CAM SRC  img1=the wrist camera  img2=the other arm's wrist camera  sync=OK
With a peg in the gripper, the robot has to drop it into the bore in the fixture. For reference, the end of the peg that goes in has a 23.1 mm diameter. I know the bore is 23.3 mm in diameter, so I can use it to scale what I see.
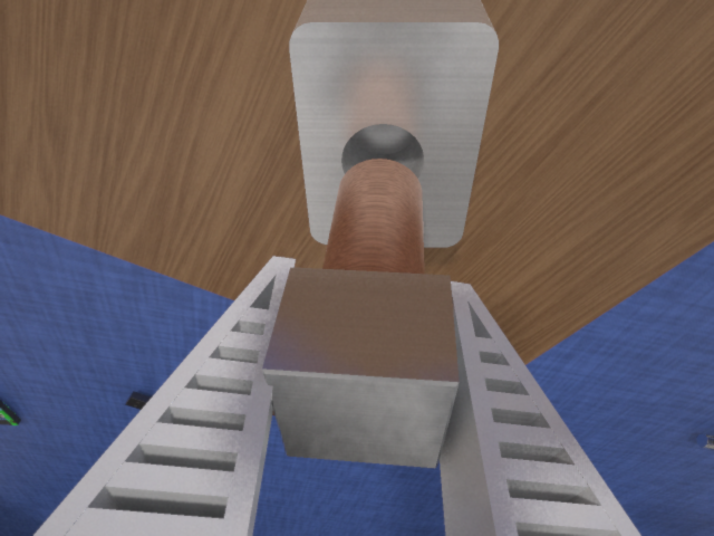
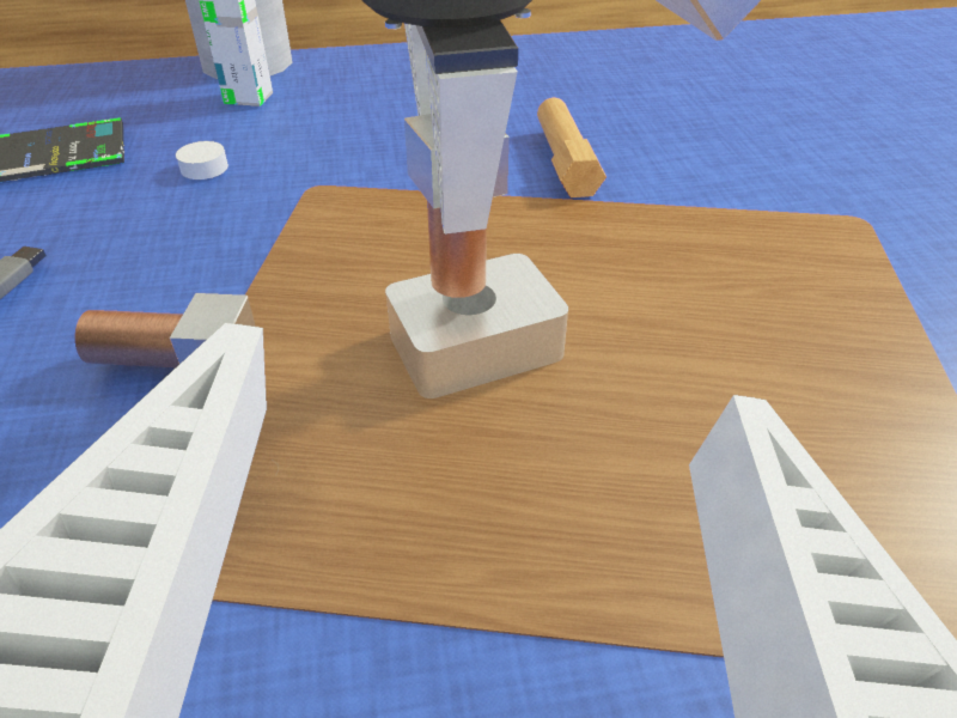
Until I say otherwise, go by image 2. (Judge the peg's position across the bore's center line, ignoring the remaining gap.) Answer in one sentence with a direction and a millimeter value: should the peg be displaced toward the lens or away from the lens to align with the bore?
It should be displaced 1 mm away from the lens.
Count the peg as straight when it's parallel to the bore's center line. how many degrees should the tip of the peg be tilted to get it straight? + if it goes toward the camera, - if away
-2°
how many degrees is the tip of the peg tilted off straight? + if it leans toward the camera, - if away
+2°
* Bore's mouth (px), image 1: (382, 162)
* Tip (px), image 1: (380, 195)
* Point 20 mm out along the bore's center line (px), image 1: (381, 205)
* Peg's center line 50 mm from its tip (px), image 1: (367, 343)
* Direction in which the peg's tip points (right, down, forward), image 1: [0.09, -0.69, 0.72]
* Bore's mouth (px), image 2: (469, 298)
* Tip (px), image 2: (458, 281)
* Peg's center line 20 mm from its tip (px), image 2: (457, 240)
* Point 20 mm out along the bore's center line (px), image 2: (468, 259)
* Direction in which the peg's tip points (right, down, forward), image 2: [0.00, 0.76, 0.65]
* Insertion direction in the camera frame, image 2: [0.00, 0.74, 0.67]
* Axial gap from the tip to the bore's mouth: 10 mm
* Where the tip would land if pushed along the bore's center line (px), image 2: (459, 299)
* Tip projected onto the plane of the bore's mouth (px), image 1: (380, 175)
